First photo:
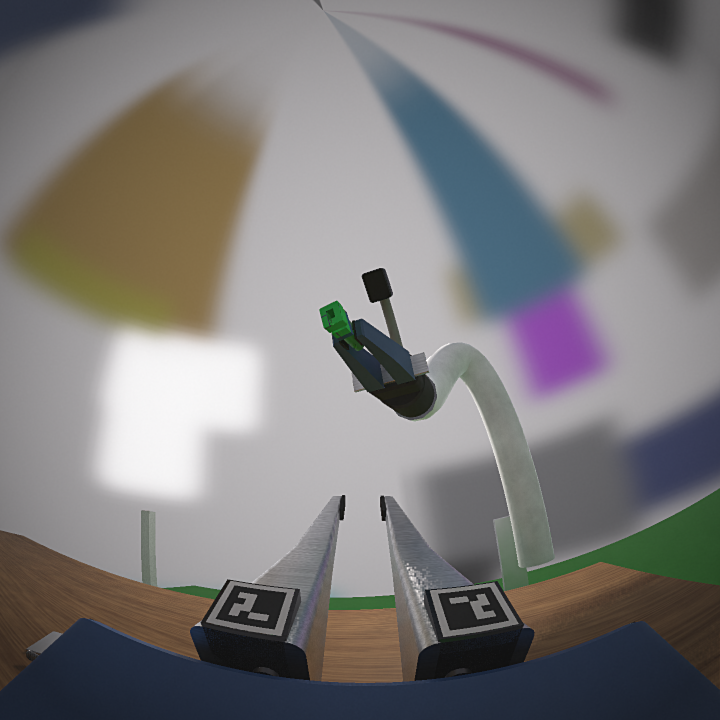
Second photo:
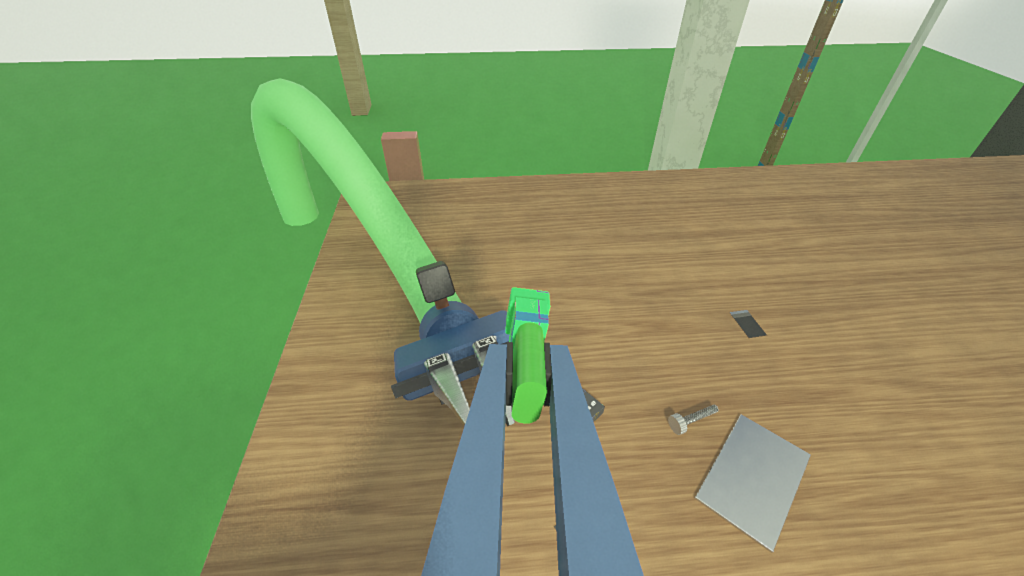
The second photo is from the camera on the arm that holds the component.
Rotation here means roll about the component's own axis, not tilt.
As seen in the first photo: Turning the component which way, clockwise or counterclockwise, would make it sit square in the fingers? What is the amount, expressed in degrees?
Clockwise, 8 deg

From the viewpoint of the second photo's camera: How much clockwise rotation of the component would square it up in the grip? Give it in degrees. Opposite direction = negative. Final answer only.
-8

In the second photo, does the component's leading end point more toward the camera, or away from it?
Away

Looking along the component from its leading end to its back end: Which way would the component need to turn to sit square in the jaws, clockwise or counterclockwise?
Clockwise

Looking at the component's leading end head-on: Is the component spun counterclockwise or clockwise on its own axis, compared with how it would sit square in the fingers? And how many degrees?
Counterclockwise, 8 deg
